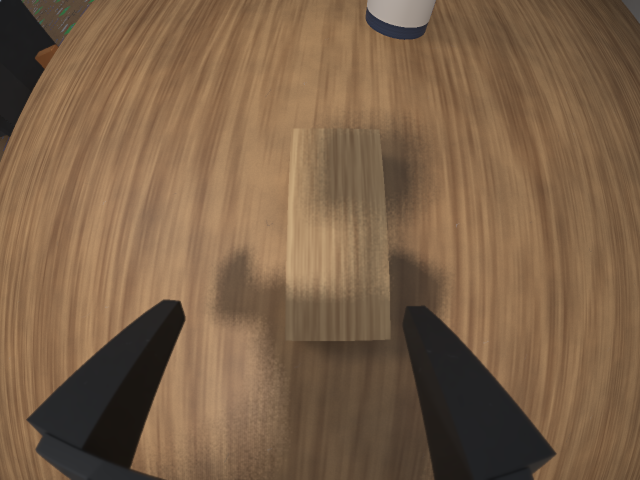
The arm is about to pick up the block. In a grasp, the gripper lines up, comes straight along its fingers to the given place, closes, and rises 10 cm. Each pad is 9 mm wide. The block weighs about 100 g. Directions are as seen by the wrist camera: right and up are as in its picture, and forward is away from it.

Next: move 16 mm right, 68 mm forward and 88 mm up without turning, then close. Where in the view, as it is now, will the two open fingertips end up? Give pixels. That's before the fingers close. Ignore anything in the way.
(265, 128) and (395, 130)

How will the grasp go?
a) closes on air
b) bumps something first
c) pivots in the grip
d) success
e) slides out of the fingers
a

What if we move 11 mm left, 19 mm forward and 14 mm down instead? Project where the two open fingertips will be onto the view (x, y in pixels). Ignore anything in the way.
(180, 328) and (361, 337)

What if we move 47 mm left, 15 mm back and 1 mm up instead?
(62, 303) and (252, 326)

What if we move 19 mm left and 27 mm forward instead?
(170, 293) and (340, 300)

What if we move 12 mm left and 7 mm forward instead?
(162, 303) and (364, 311)

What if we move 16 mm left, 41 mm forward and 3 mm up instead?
(189, 283) and (345, 288)

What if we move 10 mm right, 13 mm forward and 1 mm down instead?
(221, 305) and (419, 307)

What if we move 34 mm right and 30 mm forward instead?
(288, 297) and (457, 295)
